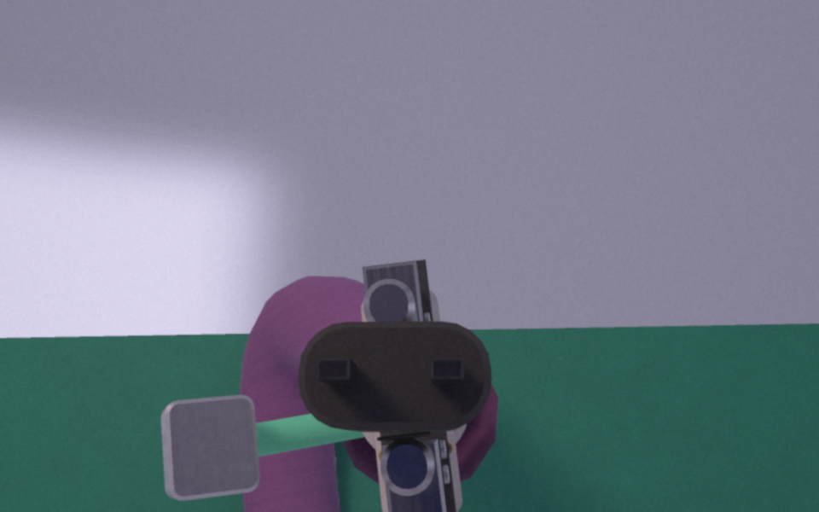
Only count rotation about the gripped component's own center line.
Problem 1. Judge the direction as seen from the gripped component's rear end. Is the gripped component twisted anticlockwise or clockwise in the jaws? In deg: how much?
anticlockwise, 7°

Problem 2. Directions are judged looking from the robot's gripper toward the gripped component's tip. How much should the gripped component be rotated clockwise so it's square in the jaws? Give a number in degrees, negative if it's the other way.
7

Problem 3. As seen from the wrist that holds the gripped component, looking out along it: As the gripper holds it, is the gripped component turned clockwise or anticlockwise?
anticlockwise

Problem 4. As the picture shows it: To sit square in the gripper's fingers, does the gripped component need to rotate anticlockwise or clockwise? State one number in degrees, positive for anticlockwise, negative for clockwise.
7
